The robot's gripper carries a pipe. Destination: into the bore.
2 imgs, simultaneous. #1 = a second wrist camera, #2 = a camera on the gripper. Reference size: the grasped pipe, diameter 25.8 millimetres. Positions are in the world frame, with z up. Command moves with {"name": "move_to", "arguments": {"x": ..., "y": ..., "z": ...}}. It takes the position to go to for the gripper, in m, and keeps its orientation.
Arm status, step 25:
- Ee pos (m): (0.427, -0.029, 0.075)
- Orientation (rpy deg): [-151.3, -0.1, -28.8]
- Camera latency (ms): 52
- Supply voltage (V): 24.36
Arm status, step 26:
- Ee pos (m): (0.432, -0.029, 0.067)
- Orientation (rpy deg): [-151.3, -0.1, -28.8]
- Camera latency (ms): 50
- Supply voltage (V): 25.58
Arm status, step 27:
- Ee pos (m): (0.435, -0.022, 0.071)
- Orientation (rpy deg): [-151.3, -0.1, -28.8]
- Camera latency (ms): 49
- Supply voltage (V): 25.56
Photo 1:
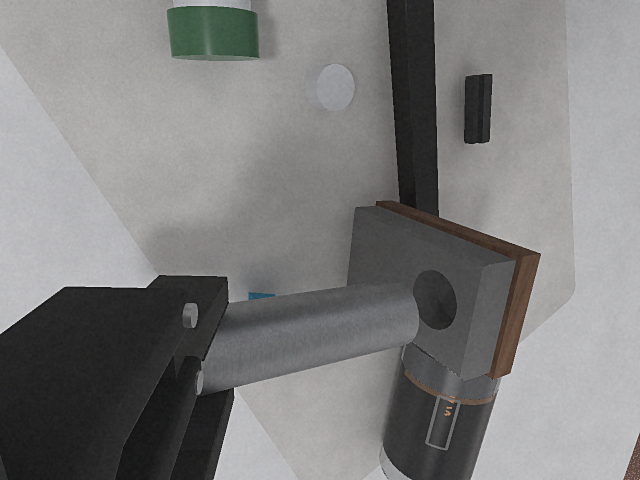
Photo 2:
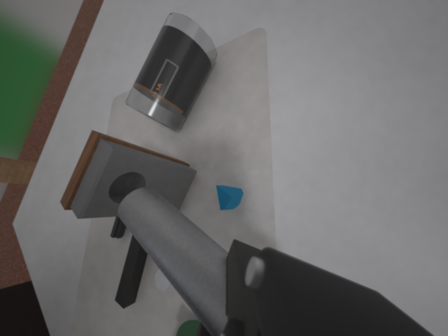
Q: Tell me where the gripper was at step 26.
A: (0.432, -0.029, 0.067)
